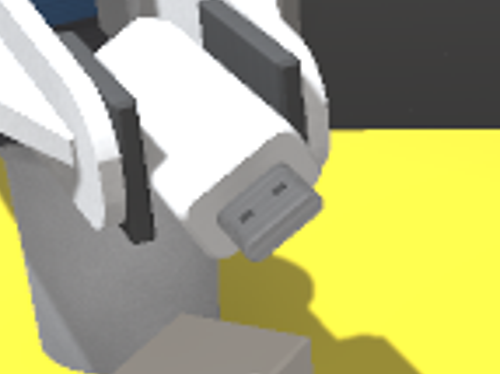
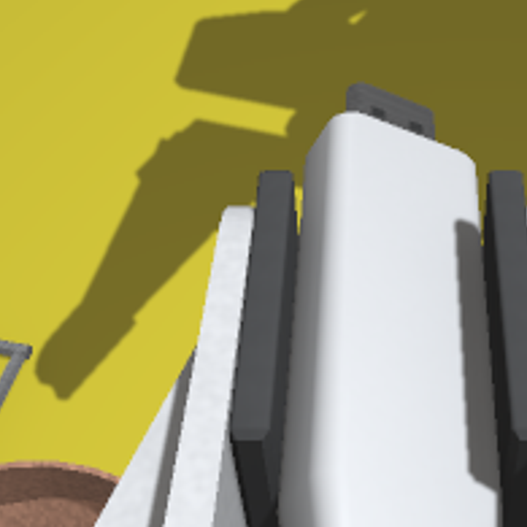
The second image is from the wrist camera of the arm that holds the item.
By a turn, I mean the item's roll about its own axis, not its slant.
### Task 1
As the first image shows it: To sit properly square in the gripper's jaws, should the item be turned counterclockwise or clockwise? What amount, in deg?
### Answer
28° clockwise
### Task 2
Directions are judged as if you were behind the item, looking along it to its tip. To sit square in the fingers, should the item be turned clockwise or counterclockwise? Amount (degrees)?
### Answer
28° counterclockwise
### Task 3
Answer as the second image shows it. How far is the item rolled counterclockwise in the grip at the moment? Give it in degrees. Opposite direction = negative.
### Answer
-28
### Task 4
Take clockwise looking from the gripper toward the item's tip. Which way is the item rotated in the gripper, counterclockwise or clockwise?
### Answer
clockwise
